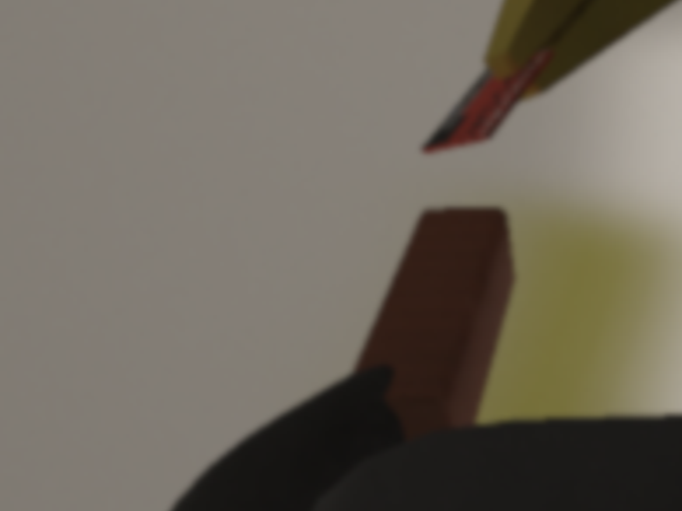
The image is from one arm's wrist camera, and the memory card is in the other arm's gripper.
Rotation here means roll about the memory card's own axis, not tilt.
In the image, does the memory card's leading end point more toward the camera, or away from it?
Toward
